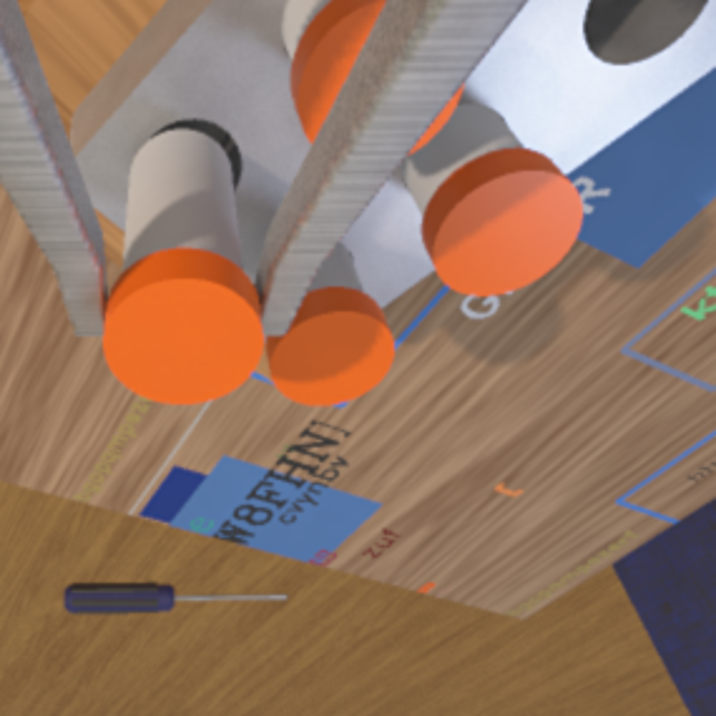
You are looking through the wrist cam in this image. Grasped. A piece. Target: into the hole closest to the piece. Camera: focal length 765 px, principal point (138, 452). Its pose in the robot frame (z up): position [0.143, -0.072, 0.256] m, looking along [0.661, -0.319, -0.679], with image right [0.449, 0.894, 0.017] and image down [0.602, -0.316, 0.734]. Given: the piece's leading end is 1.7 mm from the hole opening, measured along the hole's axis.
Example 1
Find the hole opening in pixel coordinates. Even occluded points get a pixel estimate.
(190, 170)

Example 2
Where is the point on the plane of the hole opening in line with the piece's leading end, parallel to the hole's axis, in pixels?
(180, 175)

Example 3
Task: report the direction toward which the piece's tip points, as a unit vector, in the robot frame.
[0.03, 0.04, -1.00]

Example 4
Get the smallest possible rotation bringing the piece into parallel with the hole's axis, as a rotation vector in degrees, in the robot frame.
[-2, 2, 0]

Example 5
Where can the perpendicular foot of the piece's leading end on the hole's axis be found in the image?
(190, 173)

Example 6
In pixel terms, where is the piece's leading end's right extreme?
(226, 171)

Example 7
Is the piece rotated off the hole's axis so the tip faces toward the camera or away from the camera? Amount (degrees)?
away, 1°

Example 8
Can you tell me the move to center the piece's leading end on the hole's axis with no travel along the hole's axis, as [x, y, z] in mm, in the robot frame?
[0.0, 2.8, 0.0]

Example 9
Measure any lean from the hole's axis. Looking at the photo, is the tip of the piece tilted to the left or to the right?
To the right.

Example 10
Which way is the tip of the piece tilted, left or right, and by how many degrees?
Right, 3 degrees
